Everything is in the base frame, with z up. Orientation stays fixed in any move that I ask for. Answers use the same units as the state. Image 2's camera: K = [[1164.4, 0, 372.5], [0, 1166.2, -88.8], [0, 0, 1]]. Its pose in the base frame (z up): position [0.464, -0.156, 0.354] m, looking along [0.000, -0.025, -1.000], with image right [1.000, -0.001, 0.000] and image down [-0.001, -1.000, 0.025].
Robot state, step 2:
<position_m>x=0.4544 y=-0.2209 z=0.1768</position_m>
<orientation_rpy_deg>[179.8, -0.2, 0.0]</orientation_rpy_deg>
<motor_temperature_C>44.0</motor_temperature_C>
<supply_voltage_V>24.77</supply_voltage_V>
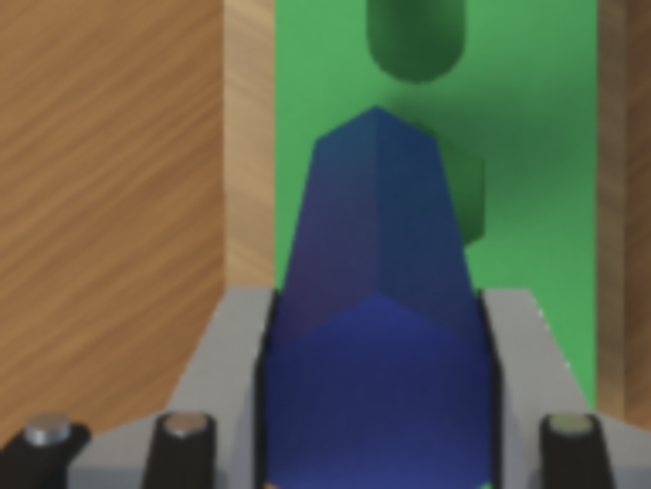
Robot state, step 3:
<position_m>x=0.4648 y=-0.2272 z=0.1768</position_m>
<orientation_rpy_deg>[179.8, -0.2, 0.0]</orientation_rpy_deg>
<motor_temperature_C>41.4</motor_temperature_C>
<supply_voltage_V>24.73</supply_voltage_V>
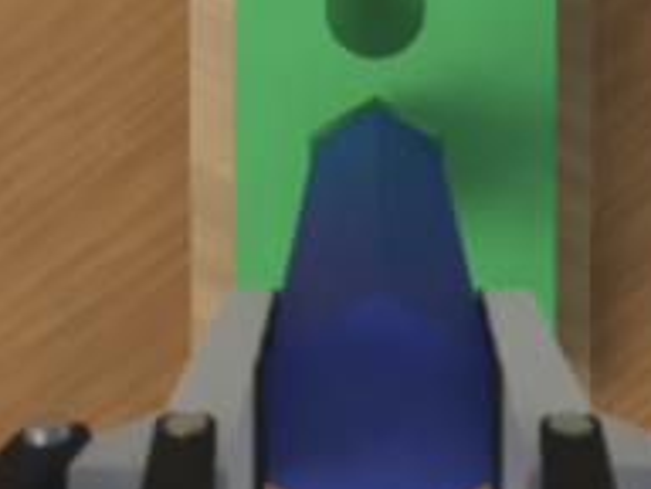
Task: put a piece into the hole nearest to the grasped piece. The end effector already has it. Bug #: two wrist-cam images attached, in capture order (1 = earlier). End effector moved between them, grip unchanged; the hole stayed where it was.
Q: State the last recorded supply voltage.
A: 24.73 V
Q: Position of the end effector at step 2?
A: x=0.4544 y=-0.2209 z=0.1768
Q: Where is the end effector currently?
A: x=0.4648 y=-0.2272 z=0.1768
